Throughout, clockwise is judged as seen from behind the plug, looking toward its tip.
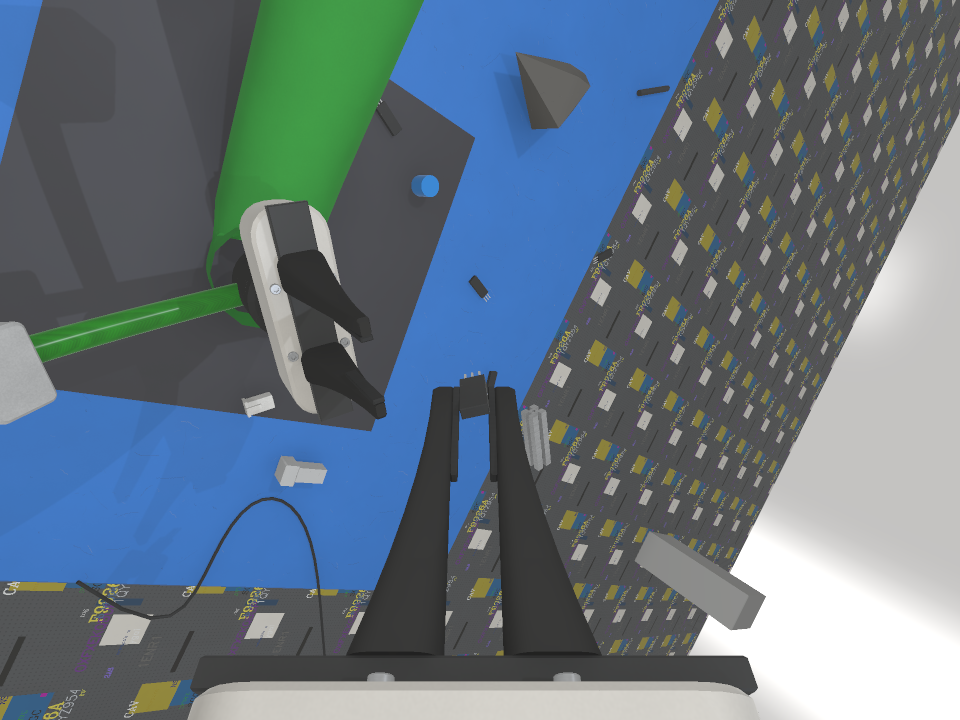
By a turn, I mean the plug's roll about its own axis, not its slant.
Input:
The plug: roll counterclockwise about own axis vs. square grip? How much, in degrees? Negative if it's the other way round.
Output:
13
